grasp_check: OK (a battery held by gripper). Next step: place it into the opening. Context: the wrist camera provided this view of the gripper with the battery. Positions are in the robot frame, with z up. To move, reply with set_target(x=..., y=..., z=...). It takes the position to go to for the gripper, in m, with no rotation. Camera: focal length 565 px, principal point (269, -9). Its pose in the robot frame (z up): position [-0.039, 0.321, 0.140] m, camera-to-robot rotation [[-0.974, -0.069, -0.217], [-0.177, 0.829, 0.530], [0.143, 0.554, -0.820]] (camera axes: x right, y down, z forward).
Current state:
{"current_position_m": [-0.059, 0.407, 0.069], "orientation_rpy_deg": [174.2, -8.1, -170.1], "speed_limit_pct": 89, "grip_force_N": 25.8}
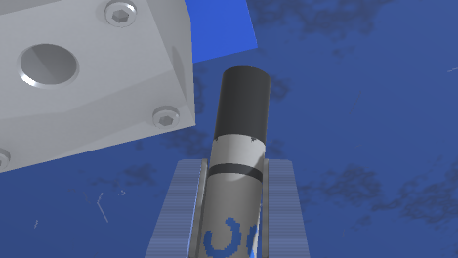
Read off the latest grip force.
25.8 N

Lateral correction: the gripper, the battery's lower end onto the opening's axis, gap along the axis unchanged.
set_target(x=-0.018, y=0.410, z=0.069)

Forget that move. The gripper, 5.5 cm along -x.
set_target(x=-0.114, y=0.407, z=0.069)
